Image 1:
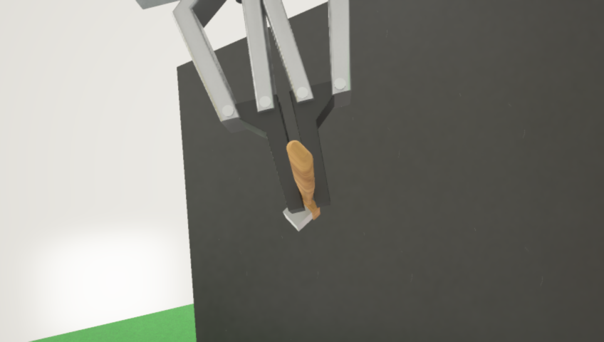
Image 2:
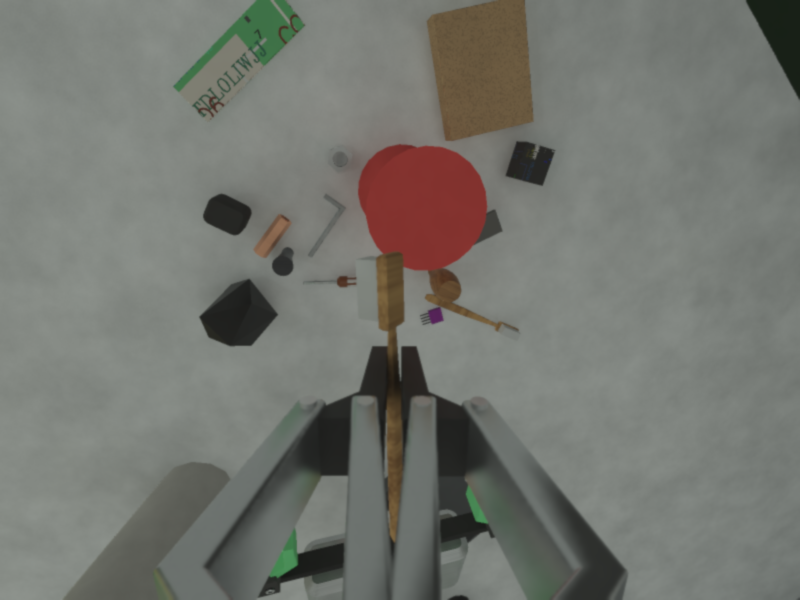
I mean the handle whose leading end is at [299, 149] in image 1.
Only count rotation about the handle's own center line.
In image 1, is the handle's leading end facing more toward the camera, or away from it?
Toward
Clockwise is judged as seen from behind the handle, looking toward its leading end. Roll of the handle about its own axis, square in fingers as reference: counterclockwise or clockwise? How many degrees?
Clockwise, 30°
